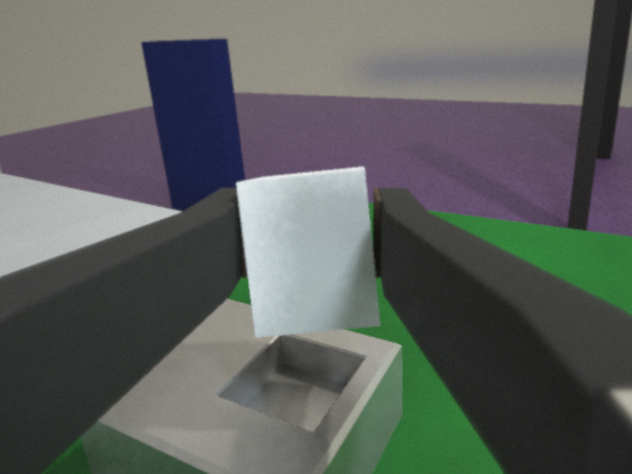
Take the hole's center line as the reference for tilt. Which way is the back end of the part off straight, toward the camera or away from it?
Away from the camera, by 16°.
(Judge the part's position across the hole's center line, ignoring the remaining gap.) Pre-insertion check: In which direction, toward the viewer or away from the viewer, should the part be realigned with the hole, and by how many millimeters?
Away from the viewer, 2 mm
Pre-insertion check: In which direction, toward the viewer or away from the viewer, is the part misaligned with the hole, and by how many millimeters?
Toward the viewer, 2 mm
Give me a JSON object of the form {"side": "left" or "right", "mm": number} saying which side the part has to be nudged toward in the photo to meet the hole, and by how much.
{"side": "left", "mm": 10}
